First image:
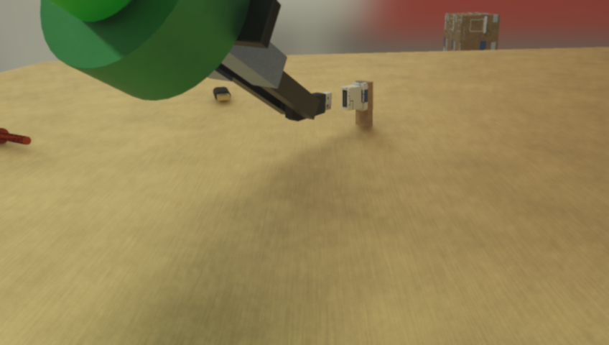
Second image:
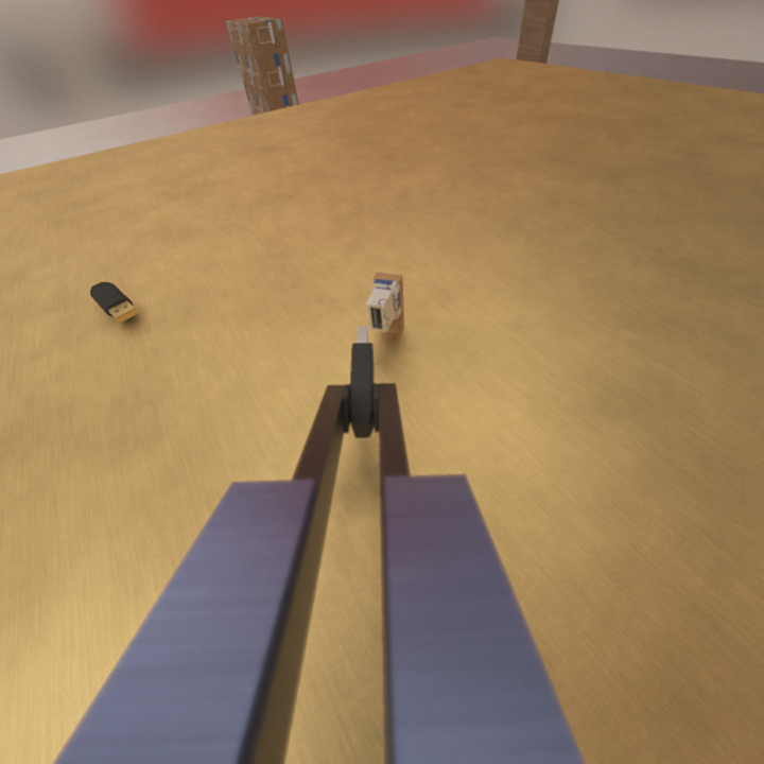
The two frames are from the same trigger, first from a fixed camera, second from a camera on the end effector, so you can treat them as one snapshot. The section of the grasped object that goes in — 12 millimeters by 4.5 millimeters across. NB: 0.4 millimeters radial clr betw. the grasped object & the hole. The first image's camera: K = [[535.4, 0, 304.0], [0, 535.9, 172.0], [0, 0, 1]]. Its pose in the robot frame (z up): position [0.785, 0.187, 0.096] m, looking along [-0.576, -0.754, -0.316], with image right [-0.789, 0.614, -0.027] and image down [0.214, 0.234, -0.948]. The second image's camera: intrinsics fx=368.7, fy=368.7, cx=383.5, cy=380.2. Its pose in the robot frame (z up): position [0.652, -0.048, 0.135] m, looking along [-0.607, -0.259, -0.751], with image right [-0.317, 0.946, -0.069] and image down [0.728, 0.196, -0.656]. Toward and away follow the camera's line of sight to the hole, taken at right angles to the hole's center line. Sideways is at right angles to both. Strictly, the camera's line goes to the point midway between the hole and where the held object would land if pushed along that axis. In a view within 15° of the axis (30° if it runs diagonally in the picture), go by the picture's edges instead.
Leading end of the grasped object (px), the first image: [328, 100]
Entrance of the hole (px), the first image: [344, 98]
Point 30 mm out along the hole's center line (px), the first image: [312, 104]
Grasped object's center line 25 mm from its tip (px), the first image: [311, 105]
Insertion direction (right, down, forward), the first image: [0.79, -0.21, 0.58]
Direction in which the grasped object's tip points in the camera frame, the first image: [0.53, -0.25, 0.81]
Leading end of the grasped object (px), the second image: [363, 336]
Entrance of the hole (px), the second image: [376, 318]
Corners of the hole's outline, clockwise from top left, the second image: [370, 306], [380, 308], [382, 329], [372, 327]
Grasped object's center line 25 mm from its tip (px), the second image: [362, 375]
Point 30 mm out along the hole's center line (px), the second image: [353, 362]
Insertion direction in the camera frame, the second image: [0.32, -0.73, 0.61]
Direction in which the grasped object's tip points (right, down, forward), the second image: [-0.03, -0.73, 0.69]
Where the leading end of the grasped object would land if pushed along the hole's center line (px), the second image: [373, 316]
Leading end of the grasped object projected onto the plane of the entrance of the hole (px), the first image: [343, 97]

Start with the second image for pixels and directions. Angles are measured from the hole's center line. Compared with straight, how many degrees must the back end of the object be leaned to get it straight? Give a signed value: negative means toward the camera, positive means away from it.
+11°

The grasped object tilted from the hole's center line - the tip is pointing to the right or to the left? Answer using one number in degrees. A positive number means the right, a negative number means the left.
-17

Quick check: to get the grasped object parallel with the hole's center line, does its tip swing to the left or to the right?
Right

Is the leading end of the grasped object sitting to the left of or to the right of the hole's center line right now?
Left
